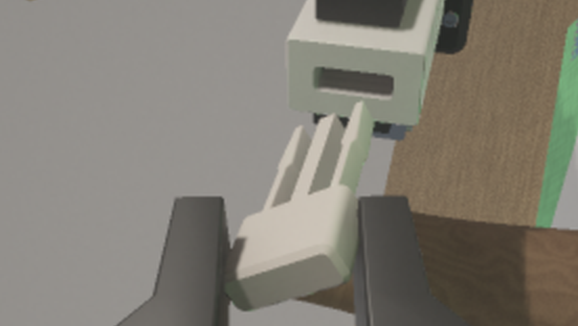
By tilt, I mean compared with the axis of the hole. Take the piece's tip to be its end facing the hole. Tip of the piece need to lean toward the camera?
Yes
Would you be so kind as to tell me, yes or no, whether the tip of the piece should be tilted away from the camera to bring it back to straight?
No
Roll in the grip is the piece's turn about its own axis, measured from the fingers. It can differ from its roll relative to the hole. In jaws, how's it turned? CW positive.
-30°
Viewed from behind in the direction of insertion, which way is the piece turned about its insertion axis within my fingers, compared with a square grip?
Anticlockwise
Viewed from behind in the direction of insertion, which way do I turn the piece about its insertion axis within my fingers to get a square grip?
Clockwise
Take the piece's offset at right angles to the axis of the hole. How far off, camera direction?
4.3 mm too close to the camera.
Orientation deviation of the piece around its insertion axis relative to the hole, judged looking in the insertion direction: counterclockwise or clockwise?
counterclockwise
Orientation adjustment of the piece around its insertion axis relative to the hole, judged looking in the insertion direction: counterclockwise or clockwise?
clockwise
